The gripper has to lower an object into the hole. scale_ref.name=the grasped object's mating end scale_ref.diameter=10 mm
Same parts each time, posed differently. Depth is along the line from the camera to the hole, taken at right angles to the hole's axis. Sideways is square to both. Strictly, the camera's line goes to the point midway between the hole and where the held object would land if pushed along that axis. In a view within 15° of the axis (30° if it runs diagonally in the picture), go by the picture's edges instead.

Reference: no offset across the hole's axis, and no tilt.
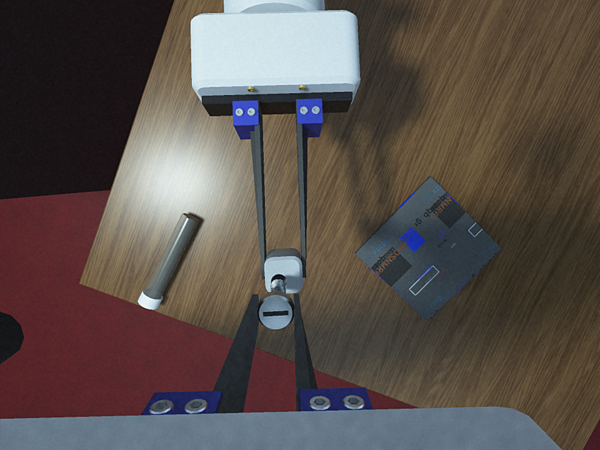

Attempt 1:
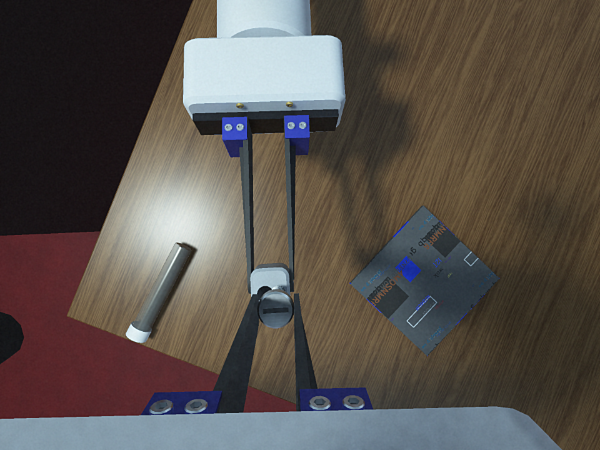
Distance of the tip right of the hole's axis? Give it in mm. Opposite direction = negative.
9
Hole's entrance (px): (265, 294)
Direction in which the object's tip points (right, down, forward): [-0.03, -0.02, 1.00]

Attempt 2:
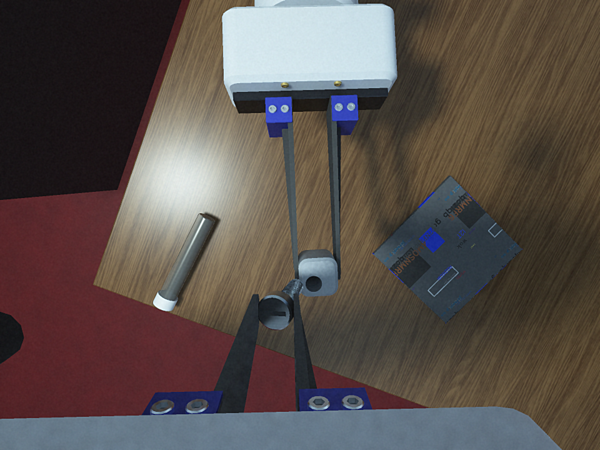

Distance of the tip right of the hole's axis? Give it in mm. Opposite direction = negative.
-11
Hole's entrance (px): (313, 284)
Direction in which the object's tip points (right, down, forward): [0.24, -0.16, 0.96]

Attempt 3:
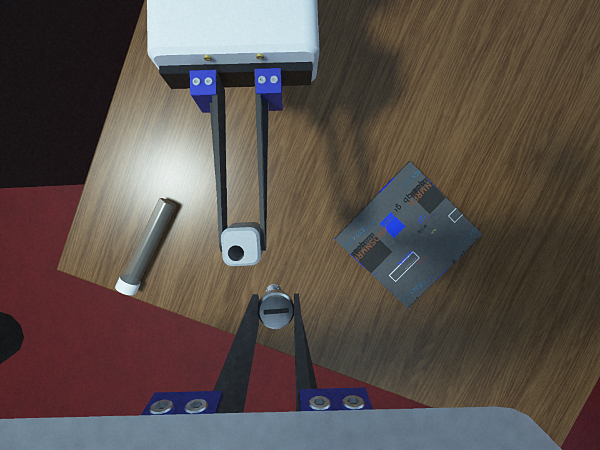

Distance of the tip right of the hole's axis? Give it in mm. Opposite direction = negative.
31
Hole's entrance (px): (235, 253)
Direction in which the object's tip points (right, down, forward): [-0.10, -0.05, 0.99]

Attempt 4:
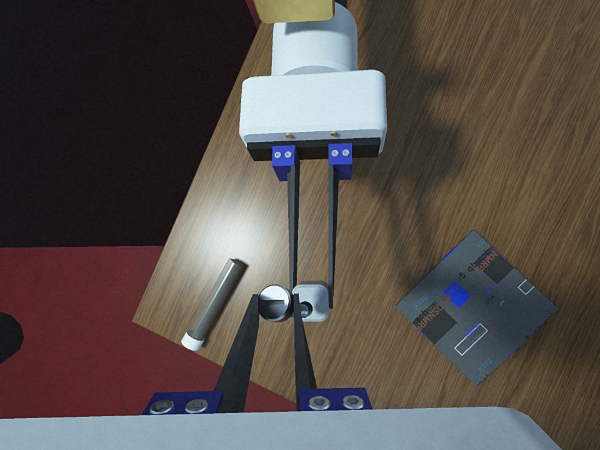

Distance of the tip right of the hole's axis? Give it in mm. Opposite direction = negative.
0
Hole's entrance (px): (305, 309)
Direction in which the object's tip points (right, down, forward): [0.32, 0.30, 0.90]

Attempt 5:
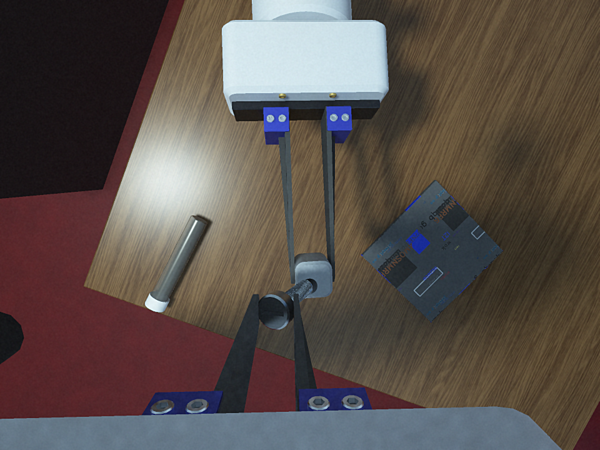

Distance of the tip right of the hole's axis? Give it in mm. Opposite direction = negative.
-3
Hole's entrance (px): (309, 286)
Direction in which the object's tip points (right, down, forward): [0.39, -0.15, 0.91]

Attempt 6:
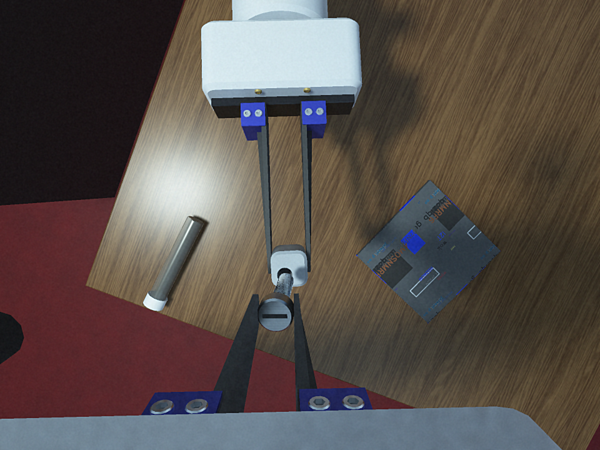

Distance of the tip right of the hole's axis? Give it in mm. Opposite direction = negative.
1
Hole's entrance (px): (284, 275)
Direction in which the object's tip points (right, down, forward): [0.09, -0.27, 0.96]
